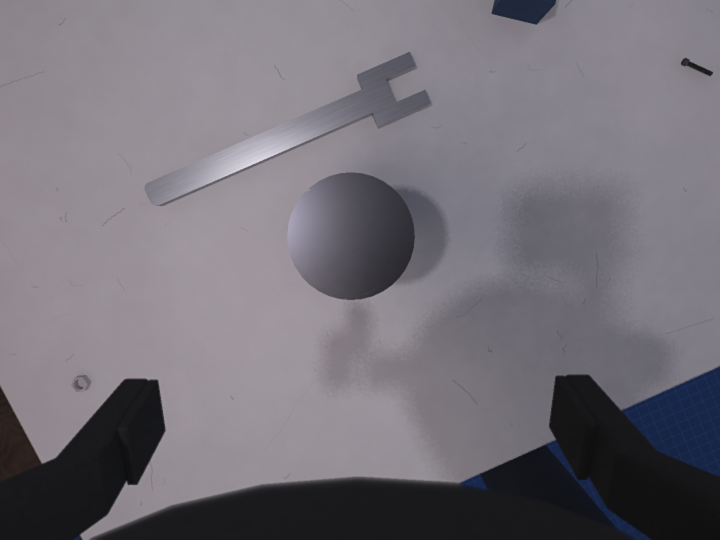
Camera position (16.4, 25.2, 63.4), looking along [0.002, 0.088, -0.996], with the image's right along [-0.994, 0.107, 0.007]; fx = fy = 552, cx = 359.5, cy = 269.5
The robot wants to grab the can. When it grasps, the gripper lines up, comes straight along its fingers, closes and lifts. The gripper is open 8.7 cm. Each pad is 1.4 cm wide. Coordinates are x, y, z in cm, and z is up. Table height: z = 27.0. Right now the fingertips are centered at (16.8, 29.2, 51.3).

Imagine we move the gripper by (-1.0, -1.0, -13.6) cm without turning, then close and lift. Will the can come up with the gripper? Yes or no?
No

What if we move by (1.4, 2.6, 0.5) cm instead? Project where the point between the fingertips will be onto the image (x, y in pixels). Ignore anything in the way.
(305, 531)

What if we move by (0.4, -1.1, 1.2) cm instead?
(331, 373)
